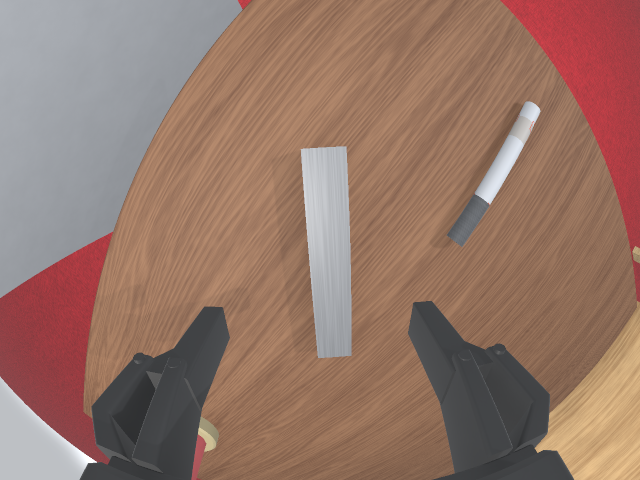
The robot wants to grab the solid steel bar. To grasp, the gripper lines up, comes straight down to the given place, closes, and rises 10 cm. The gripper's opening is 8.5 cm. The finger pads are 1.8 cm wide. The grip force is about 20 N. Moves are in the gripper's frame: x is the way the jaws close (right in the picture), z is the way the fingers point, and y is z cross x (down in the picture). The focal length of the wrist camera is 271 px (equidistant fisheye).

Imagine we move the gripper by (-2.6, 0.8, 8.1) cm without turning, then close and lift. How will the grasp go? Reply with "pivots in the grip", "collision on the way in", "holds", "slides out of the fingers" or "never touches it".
collision on the way in
